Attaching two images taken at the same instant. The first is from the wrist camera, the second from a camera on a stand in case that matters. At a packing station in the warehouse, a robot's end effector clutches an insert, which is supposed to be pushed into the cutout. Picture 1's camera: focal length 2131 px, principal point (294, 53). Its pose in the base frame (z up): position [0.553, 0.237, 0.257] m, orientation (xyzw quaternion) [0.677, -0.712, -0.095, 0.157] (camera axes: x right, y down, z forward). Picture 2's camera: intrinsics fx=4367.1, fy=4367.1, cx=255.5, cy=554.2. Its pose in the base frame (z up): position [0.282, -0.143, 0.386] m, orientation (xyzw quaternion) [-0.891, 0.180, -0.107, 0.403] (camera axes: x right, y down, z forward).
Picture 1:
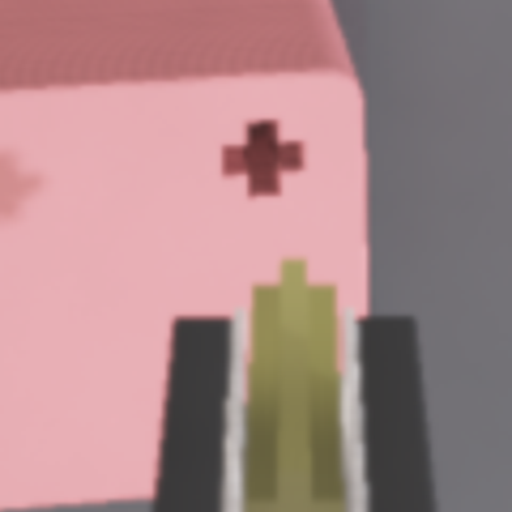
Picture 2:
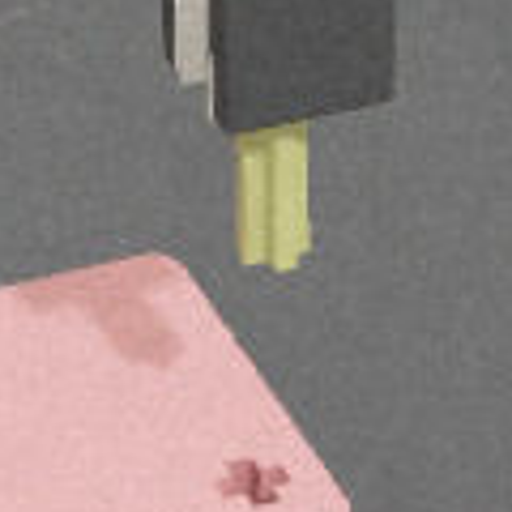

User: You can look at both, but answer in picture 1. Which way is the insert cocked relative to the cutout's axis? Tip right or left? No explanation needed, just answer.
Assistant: Right
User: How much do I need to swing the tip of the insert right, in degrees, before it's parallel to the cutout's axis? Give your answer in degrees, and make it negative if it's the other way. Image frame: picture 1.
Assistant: -6
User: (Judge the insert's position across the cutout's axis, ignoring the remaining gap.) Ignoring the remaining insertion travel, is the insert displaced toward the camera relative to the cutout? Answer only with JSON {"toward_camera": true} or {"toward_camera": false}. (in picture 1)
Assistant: {"toward_camera": true}
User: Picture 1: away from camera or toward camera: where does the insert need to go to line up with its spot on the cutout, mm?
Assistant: away from camera, 0.9 mm
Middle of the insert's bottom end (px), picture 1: (294, 296)
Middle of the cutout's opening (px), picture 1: (263, 158)
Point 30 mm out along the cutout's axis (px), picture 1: (289, 284)
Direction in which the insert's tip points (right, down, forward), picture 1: [0.00, -0.38, 0.93]
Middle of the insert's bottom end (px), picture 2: (273, 253)
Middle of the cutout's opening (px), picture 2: (252, 481)
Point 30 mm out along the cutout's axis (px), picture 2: (264, 284)
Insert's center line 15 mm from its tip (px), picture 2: (271, 142)
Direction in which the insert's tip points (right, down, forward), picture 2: [0.02, 0.81, 0.59]
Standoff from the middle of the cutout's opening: 34.4 mm
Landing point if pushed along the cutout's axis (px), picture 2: (259, 480)
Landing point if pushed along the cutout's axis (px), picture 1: (263, 150)
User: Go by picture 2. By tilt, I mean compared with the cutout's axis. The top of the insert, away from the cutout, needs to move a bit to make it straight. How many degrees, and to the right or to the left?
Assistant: 4° to the right
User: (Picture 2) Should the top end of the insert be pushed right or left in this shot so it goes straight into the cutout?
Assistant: Right.
